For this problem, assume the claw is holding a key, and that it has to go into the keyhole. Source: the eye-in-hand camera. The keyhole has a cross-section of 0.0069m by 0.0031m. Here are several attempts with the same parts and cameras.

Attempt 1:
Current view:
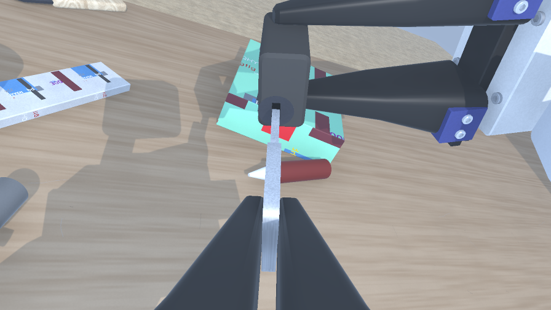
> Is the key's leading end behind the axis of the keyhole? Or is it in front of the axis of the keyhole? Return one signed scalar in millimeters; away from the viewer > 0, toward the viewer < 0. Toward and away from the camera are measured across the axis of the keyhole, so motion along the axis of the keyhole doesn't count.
0.0
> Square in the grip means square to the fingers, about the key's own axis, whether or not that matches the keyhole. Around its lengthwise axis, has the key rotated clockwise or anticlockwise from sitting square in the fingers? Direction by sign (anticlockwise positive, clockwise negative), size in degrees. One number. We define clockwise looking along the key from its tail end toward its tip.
0
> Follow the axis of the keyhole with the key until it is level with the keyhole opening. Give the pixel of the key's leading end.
(275, 111)
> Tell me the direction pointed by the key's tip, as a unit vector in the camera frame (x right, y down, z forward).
[0.03, -0.67, 0.74]

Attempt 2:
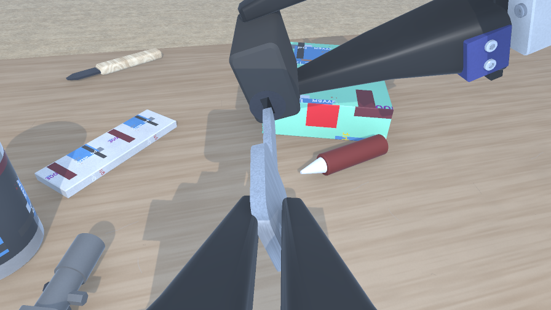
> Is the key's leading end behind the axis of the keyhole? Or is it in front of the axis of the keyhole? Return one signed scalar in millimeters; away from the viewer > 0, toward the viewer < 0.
1.4
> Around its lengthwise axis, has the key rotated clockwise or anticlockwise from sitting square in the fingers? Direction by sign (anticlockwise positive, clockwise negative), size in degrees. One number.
17
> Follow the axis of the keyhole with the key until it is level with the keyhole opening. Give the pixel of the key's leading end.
(268, 109)
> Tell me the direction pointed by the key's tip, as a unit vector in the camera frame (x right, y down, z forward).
[-0.04, -0.68, 0.73]

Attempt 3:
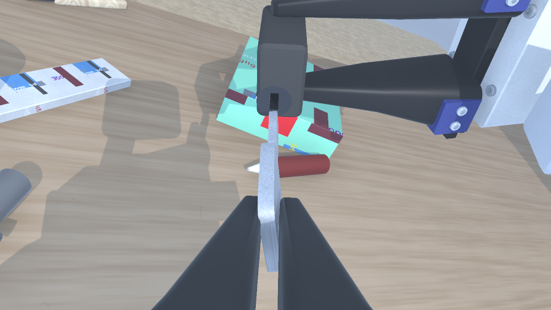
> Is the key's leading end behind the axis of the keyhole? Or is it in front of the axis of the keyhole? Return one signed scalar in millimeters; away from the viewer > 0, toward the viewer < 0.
1.4
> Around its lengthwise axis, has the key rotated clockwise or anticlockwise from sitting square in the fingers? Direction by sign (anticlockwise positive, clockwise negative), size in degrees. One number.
7
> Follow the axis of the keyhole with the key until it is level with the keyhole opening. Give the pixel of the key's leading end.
(274, 104)
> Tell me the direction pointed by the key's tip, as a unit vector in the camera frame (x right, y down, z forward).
[0.01, -0.66, 0.75]
